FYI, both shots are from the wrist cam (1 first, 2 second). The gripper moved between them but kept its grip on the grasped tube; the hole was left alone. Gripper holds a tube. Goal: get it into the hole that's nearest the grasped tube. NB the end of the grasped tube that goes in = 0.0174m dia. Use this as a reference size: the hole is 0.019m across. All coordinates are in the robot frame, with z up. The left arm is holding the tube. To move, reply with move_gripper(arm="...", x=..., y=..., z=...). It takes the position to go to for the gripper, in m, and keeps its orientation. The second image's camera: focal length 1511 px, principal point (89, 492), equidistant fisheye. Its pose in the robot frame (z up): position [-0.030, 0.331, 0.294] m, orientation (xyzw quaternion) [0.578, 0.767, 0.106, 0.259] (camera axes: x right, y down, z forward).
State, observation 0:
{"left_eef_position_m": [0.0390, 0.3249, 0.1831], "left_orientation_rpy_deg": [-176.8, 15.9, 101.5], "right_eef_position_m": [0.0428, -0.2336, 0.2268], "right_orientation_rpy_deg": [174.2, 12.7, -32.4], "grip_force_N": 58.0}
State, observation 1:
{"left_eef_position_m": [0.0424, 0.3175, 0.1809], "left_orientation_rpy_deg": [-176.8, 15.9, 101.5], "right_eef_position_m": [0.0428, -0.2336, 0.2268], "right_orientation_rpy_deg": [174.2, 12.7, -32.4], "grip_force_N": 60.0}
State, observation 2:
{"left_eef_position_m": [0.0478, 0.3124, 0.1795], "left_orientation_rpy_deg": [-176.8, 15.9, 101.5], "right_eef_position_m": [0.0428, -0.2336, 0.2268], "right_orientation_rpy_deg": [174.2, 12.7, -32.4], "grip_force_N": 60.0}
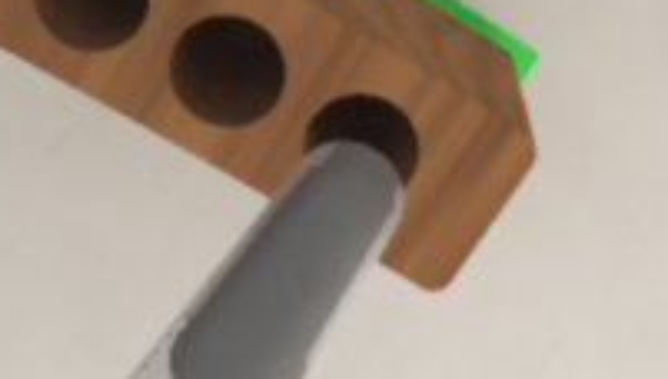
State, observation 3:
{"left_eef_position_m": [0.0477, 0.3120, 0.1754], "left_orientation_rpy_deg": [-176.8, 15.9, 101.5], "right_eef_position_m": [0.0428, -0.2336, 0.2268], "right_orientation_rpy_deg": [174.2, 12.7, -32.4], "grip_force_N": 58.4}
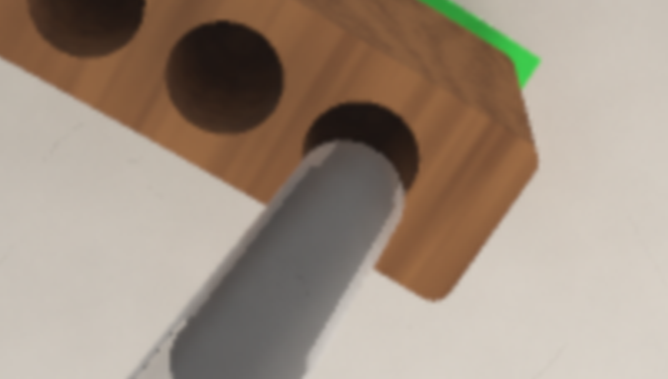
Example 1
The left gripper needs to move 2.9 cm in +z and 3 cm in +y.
move_gripper(arm="left", x=0.0477, y=0.3420, z=0.2044)
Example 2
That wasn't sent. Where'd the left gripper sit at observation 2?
[0.0478, 0.3124, 0.1795]
